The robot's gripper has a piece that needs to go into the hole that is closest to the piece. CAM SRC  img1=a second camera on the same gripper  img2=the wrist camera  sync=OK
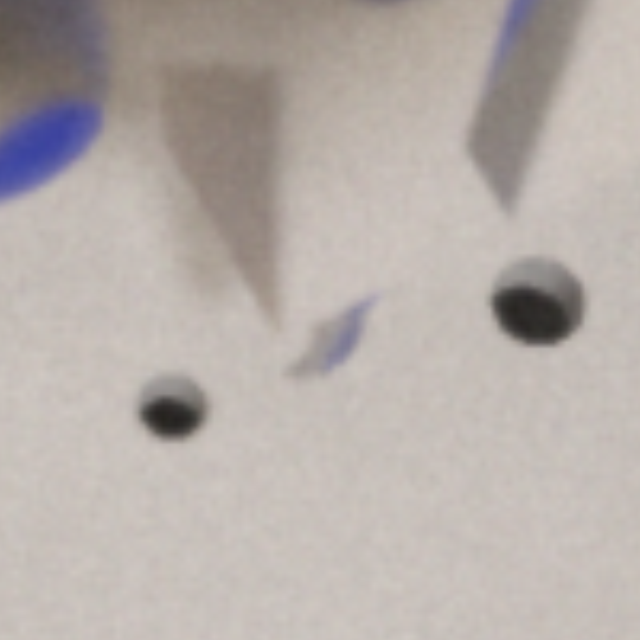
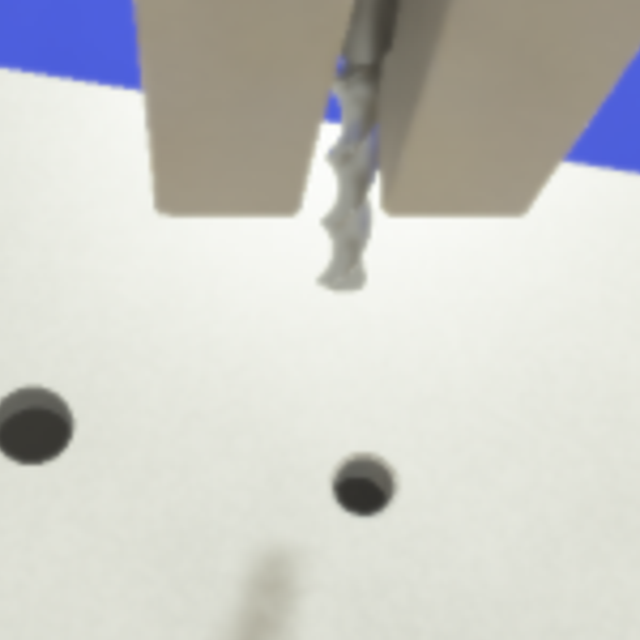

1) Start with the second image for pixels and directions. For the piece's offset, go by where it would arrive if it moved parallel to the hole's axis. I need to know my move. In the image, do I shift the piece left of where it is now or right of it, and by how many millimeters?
Right of it, 4.9 mm
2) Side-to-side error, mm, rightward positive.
-4.9 mm
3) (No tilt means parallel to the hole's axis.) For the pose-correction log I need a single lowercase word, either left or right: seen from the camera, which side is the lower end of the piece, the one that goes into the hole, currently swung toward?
right
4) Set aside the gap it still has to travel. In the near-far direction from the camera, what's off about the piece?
It's too far from the camera.
